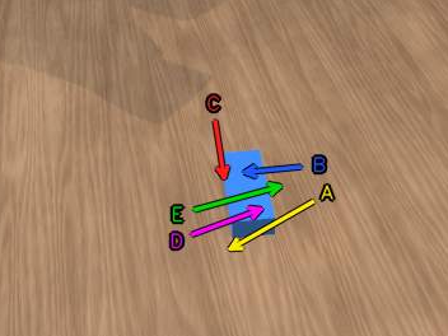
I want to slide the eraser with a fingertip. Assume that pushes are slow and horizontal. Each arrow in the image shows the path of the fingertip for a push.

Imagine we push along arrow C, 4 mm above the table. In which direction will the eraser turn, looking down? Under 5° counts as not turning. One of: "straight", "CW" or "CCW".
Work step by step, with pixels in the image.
The push goes from [215, 121] to [224, 177].
In the image, it goes mostly down.
The center of mass is at [246, 191].
The push's line passes left of the center of mass.
Pushing down, left of the center of mass, turns it counterclockwise.
Answer: CCW
